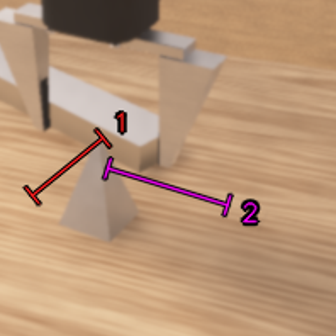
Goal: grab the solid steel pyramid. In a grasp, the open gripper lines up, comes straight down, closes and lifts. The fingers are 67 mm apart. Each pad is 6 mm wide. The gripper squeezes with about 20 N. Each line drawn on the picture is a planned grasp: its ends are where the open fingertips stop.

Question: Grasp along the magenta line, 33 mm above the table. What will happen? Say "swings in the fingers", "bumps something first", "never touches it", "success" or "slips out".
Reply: bumps something first
